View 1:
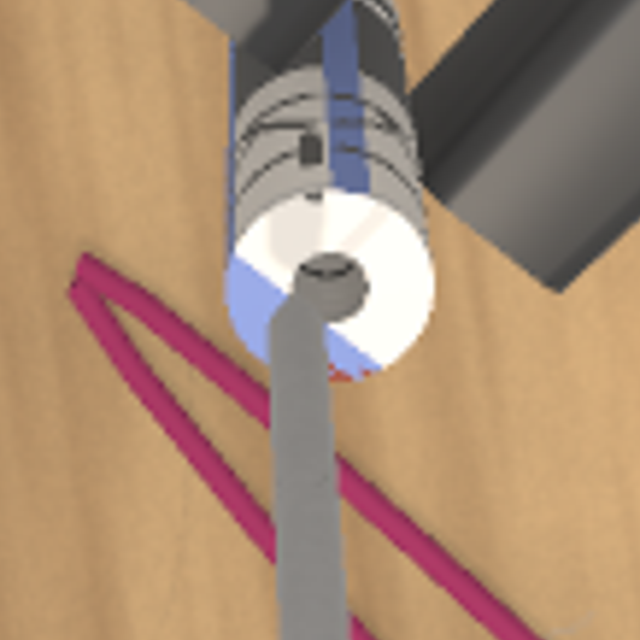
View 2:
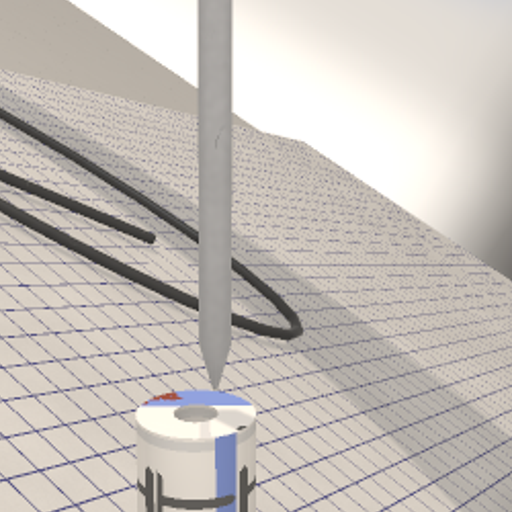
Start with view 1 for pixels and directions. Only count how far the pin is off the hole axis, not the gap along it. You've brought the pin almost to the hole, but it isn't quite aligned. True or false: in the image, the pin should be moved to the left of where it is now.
False
